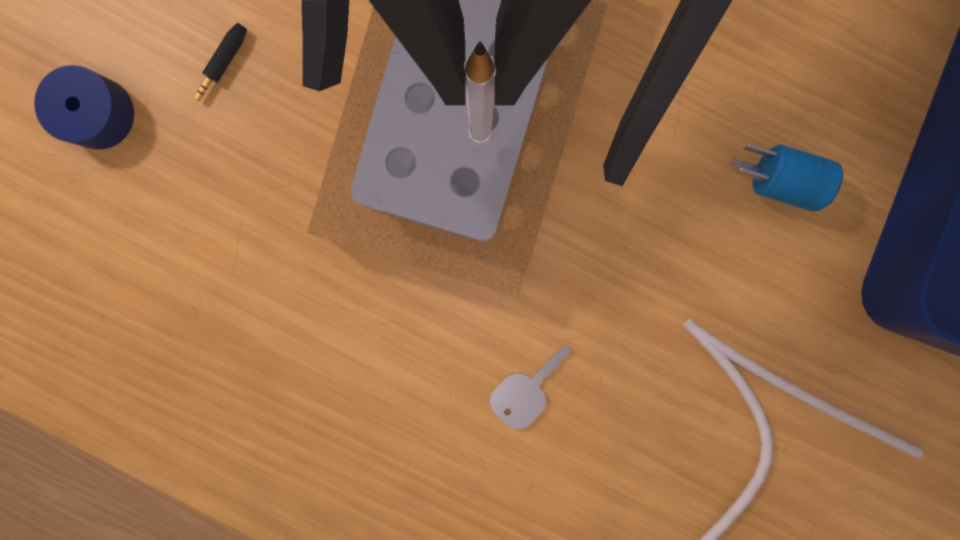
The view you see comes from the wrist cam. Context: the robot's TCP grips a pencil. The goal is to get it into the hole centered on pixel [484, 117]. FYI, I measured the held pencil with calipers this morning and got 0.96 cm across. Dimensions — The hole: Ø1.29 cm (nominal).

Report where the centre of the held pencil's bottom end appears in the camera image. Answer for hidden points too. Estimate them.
(479, 136)

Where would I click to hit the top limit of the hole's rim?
(484, 102)

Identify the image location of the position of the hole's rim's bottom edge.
(484, 131)

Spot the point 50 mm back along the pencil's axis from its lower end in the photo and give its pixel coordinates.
(479, 104)

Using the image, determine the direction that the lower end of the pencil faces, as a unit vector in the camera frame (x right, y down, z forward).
[0.00, -0.02, 1.00]

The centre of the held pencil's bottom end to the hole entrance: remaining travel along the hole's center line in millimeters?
Hard to tell when looking along the axis: probably 2 to 29 mm. A side view would settle it.

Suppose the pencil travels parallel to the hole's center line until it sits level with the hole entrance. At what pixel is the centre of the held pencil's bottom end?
(479, 141)

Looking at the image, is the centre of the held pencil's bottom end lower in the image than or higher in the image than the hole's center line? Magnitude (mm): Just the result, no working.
Lower, 11.0 mm

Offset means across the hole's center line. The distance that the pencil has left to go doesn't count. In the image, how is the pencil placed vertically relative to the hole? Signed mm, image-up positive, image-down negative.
-11.0 mm

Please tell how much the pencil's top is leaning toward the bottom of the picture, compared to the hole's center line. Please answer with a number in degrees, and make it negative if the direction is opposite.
-0.1
